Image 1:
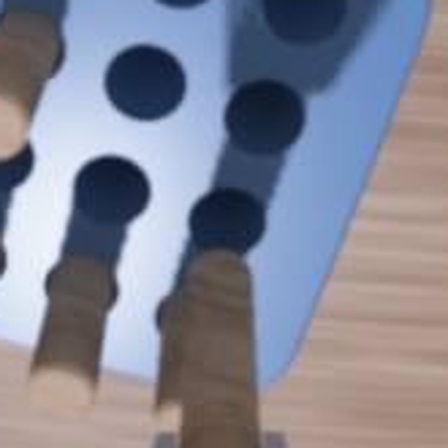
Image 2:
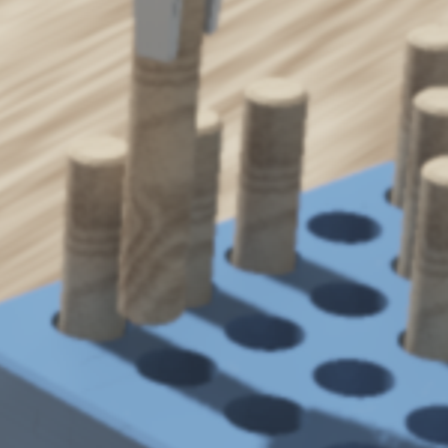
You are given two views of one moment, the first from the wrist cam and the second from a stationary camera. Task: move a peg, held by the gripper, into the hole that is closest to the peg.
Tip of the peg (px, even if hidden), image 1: (220, 276)
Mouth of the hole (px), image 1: (227, 223)
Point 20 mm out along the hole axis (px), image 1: (227, 289)
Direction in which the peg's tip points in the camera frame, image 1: [0.00, -0.32, 0.95]
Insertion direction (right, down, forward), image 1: [0.00, -0.32, 0.95]
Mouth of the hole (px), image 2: (177, 367)
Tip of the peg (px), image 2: (150, 313)
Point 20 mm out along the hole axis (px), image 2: (185, 245)
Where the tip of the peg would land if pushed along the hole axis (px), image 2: (148, 354)
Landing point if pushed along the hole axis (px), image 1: (220, 253)
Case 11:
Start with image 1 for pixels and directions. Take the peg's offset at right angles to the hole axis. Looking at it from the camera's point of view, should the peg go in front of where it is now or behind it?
front
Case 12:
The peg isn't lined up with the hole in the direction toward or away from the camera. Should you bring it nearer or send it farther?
Nearer
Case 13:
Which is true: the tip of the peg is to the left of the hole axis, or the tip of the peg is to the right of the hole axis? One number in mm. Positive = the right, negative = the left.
-1.1
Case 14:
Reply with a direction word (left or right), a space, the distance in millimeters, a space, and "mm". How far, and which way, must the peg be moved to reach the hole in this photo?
right 1.1 mm
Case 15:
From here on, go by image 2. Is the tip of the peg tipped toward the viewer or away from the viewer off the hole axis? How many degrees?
0.0°
